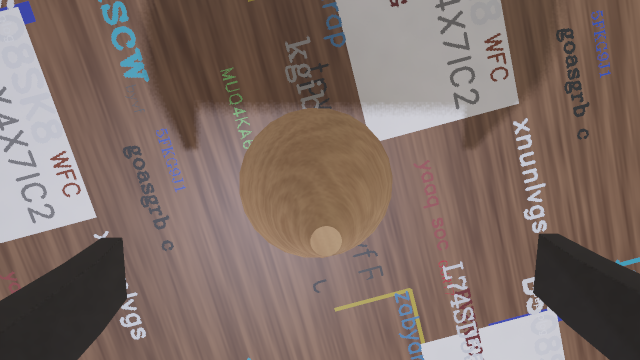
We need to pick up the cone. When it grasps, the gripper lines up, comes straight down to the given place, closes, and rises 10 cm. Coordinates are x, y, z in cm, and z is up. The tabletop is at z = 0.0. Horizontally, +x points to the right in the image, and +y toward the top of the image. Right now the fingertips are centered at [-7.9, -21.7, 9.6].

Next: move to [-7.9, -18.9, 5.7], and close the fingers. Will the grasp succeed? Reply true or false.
false
